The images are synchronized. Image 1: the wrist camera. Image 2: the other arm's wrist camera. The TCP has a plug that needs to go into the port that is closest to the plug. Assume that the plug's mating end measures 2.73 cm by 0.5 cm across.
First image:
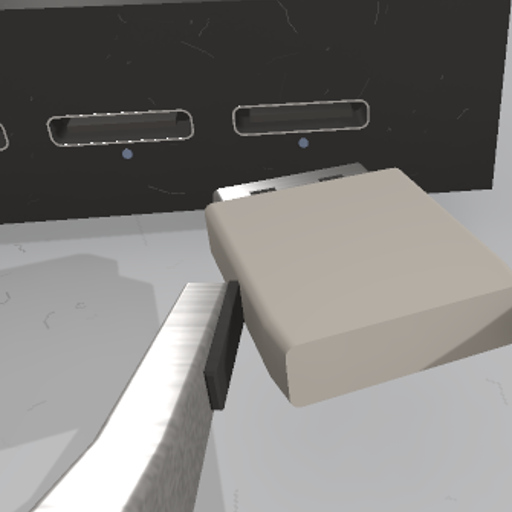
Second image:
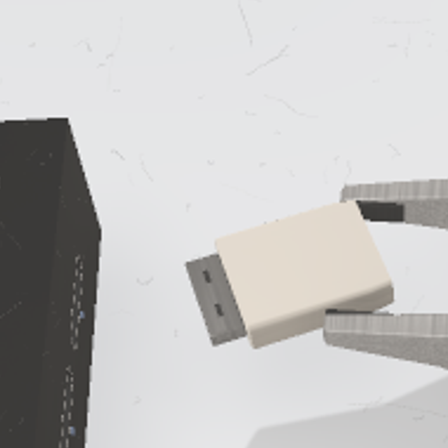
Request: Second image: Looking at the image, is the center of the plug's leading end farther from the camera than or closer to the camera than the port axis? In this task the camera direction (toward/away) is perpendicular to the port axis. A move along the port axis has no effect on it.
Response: closer
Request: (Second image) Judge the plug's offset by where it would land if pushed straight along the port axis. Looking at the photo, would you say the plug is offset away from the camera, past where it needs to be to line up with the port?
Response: No
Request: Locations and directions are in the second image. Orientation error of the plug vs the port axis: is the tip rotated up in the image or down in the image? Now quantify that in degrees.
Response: 13.6° down
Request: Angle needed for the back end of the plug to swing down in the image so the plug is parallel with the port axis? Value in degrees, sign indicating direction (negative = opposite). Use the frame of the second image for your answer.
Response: 13.6
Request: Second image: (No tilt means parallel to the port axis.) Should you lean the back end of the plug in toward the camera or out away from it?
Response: toward
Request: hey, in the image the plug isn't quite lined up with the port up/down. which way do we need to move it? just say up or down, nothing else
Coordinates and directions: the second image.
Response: up
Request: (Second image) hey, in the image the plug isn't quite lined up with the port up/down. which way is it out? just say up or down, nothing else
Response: down
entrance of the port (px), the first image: (301, 117)
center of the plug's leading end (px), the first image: (290, 188)
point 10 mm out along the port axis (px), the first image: (304, 137)
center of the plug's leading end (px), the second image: (198, 304)
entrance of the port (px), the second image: (76, 301)
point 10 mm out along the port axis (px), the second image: (114, 299)
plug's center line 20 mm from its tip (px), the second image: (271, 281)
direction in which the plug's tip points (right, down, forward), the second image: [-0.94, 0.31, -0.14]
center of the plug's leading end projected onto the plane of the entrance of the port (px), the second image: (75, 311)
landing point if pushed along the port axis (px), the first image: (284, 116)
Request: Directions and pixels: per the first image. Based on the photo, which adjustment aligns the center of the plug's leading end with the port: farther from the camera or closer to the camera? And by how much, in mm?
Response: 0.7 mm farther
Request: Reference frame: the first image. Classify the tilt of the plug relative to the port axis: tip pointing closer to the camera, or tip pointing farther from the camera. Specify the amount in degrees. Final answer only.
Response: 2.2° farther
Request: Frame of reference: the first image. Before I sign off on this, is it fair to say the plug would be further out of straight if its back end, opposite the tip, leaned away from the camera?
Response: No
